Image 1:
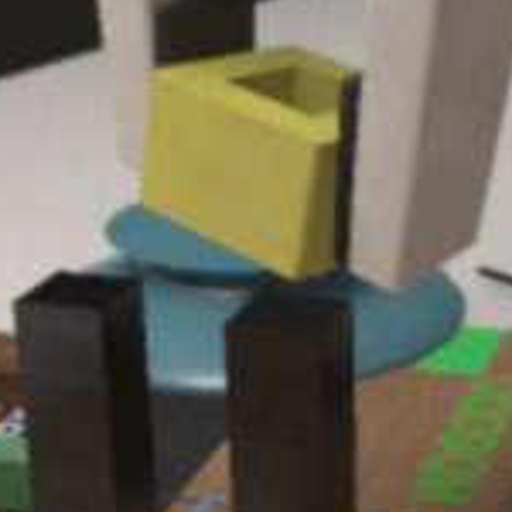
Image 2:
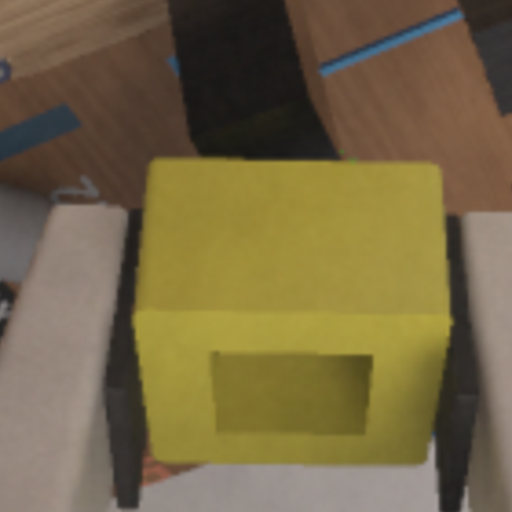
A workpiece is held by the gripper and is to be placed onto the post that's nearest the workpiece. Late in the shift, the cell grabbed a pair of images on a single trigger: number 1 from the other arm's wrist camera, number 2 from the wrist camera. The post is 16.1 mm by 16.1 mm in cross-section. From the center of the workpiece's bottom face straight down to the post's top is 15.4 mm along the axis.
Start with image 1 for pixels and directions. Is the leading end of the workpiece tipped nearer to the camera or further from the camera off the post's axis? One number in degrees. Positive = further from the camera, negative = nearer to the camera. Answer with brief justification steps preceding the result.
If it were straight, the workpiece would be seen about 72° from end-on
It's seen about 68° from end-on
Its tail end leans 72 - 68 = 4° nearer to the camera, so its leading end points further from the camera
Answer: 4

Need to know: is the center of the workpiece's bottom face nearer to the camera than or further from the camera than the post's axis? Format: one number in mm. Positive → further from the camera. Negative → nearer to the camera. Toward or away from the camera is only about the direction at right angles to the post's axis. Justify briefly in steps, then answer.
Image 1: leading end at (284, 219), post at (289, 312)
Image 2: leading end at (293, 247), post at (270, 157)
Let g be the gap along the axis, d the offset away from image 1's camera, and s the offset to the right in image 1
s ≈ -0.2 mm
In image 1 it looks 14.5 mm out along the axis: 0.93 g + 0.36 d = 14.5
In image 2 it looks 0.3 mm across the axis (right is positive): 0.54 d - 0.84 s = 0.3
Solving: g = 15.5 mm, d = 0.2 mm
Answer: 0.2

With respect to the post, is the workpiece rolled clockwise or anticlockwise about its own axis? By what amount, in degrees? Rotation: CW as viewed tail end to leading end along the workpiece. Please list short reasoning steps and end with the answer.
Across its leading end, its midline runs from (206, 183) to (368, 257)
Matched to the post, that would run from (187, 191) to (386, 247)
So it's rolled about 20° clockwise
Answer: 20° clockwise

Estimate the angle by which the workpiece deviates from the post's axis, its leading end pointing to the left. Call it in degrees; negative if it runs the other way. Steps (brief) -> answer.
Leading end at (284, 219)
20 mm back along its center line: (304, 96)
If it were straight, that would be at (280, 92)
The difference has a component of 23.3 px to the right
At about 6.66 px/mm, that's 23.3 / 6.66 = 3.5 mm
Its tail end leans asin(3.5 / 20) = 10° that way, so its leading end points to the left
Answer: 10
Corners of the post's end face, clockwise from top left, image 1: (222, 324), (260, 290), (353, 300), (319, 335)
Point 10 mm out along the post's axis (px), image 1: (287, 252)
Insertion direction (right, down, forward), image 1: [0.04, 0.93, 0.37]
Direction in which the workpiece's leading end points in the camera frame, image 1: [-0.14, 0.89, 0.44]
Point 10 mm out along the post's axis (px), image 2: (283, 215)
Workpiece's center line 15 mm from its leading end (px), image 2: (291, 351)
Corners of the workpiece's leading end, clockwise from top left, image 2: (147, 156), (442, 161), (419, 325), (164, 321)
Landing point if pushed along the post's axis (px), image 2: (273, 157)
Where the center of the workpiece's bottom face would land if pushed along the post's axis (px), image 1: (287, 311)

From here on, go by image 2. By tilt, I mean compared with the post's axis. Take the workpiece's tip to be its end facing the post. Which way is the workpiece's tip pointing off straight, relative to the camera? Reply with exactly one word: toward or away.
toward

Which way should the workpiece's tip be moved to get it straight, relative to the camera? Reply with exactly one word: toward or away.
away
